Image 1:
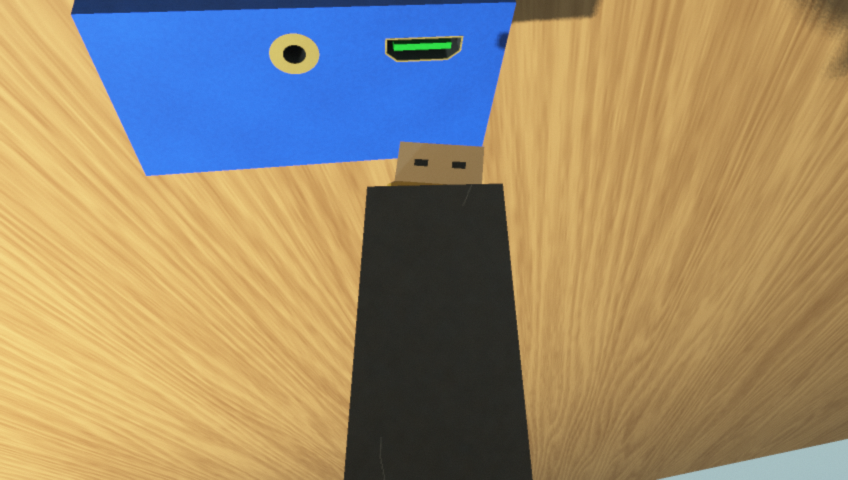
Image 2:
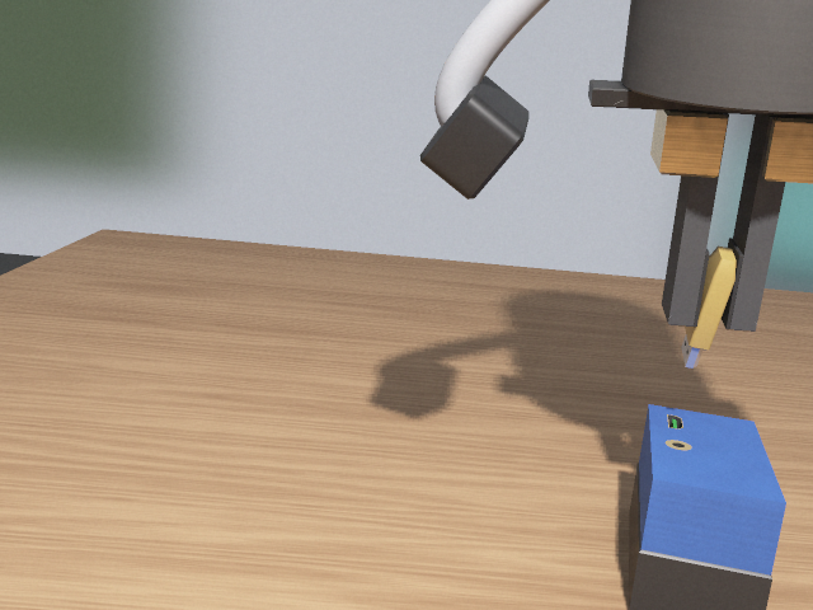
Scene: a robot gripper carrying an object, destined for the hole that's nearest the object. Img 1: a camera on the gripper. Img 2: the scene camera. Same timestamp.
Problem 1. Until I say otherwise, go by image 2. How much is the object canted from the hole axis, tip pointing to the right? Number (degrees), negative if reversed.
-8

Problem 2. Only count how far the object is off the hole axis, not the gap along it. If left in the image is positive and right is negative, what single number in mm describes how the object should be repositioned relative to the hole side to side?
+1.0 mm

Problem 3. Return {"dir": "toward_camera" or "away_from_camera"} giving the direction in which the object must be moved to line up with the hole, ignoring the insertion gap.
{"dir": "away_from_camera"}

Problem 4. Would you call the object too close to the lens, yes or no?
Yes

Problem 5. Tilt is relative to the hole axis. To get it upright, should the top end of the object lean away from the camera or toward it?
away

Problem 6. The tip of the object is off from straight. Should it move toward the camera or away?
toward

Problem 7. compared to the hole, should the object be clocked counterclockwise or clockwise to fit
clockwise

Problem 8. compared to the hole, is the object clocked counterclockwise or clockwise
counterclockwise
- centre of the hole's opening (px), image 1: (423, 49)
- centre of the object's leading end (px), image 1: (442, 151)
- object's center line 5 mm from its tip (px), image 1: (439, 175)
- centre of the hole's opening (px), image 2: (675, 422)
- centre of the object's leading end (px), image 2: (689, 358)
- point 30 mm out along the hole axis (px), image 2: (688, 346)
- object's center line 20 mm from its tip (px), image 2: (705, 312)
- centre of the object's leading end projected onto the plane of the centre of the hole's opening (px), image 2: (677, 423)
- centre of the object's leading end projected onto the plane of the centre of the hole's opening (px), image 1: (417, 53)

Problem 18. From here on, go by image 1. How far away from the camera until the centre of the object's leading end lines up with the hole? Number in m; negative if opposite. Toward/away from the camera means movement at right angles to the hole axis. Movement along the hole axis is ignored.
-0.0005
